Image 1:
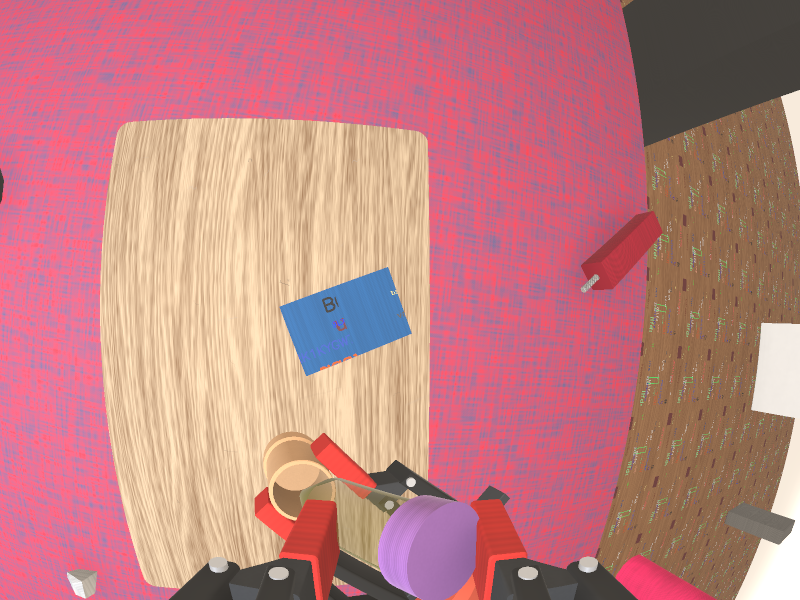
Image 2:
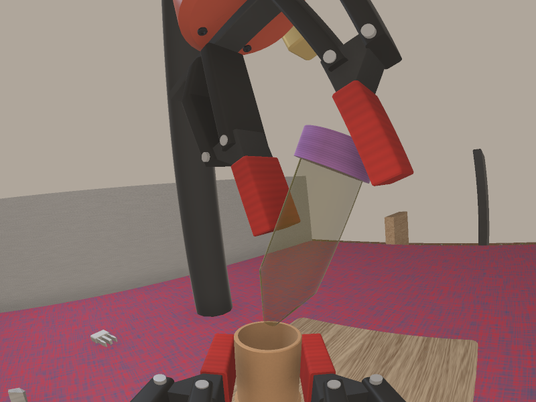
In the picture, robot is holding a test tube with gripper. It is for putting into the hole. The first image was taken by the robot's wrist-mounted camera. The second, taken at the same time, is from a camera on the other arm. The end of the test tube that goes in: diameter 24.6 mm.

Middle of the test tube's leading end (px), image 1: x=306, y=495
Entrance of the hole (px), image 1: x=302, y=491
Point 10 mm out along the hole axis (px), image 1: x=305, y=500
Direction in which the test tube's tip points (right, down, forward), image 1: [-0.65, 0.18, 0.74]
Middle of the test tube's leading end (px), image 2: x=270, y=321
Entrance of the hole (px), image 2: x=267, y=334
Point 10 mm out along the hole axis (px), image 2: x=267, y=314
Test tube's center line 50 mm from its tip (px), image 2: x=314, y=215
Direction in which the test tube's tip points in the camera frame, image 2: [-0.33, 0.93, 0.16]
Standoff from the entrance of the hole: 7 mm
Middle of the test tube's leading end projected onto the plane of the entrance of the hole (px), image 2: x=270, y=334
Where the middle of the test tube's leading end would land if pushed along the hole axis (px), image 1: x=304, y=490
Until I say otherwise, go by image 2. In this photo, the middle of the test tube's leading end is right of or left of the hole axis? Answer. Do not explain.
Right
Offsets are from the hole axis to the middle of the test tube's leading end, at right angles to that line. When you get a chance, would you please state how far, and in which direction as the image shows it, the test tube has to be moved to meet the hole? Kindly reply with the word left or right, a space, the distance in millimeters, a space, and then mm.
left 1 mm
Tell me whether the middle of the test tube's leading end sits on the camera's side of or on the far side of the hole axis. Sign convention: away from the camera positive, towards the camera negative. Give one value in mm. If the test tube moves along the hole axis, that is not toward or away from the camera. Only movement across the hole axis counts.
0
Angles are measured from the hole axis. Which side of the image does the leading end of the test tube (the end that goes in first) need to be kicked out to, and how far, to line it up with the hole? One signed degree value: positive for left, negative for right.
-19°
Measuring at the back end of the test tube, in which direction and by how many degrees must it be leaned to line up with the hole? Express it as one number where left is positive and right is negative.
+19°
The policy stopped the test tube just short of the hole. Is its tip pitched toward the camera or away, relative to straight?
Its tip is pitched away from the camera.
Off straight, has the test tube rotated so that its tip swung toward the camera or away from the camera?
Away from the camera
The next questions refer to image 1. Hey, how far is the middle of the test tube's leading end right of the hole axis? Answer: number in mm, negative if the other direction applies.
1
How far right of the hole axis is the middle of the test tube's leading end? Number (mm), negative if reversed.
1
